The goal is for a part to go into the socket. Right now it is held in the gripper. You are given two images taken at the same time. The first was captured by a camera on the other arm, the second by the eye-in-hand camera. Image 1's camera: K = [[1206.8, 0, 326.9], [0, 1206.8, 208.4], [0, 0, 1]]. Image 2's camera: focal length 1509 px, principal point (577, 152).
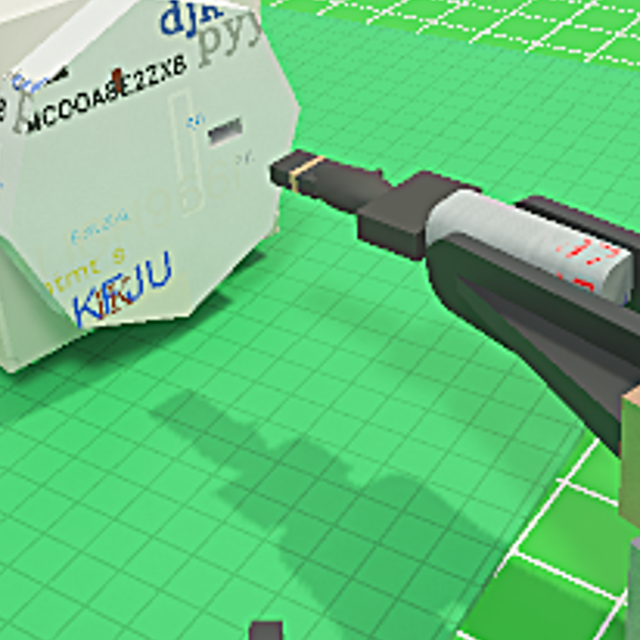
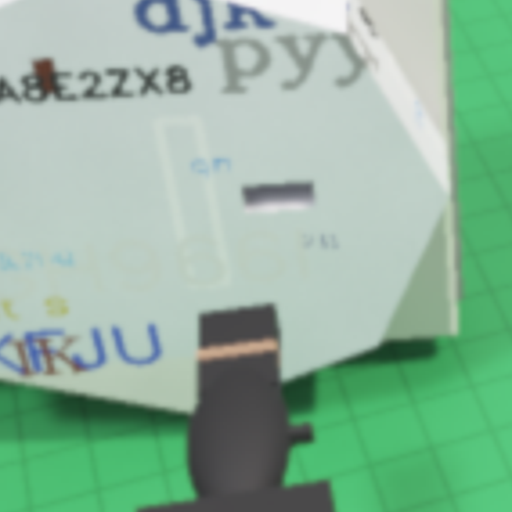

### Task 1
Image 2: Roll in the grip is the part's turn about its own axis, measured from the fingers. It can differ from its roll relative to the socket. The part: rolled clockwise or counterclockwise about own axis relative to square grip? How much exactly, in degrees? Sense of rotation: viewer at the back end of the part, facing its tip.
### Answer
Counterclockwise, 2.1°
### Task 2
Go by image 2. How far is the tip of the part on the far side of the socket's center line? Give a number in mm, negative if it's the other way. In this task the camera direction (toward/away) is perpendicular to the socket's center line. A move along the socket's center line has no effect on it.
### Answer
-1.0
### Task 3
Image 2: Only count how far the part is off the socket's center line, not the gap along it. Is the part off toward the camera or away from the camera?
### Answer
toward the camera
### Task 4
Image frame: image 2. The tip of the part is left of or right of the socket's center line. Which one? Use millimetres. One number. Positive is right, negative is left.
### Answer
-3.6
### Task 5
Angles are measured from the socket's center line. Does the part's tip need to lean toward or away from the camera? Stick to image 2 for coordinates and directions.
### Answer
It needs to lean toward the camera.
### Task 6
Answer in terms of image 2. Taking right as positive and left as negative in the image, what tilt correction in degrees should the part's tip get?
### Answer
2.4°
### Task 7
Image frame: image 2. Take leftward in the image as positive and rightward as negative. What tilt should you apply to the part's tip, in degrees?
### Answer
-2.4°
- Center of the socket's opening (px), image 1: (225, 132)
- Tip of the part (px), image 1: (284, 165)
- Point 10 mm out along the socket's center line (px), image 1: (256, 147)
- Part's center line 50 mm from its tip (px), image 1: (491, 239)
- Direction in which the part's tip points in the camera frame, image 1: [-0.72, -0.27, 0.64]
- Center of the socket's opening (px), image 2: (278, 196)
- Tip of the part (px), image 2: (240, 319)
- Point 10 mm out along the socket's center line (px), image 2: (276, 251)
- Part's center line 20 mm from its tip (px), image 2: (238, 454)
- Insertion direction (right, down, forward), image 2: [-0.12, -0.63, 0.77]
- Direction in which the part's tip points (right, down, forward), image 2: [-0.17, -0.59, 0.79]
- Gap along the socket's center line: 22.3 mm
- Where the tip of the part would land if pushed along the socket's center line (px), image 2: (249, 189)
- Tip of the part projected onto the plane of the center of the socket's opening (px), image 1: (212, 131)
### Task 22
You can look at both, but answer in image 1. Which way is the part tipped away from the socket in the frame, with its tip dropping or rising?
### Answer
dropping
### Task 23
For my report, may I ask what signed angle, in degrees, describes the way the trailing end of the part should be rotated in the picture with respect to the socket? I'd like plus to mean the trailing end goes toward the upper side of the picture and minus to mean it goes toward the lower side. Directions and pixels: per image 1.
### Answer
-3.9°
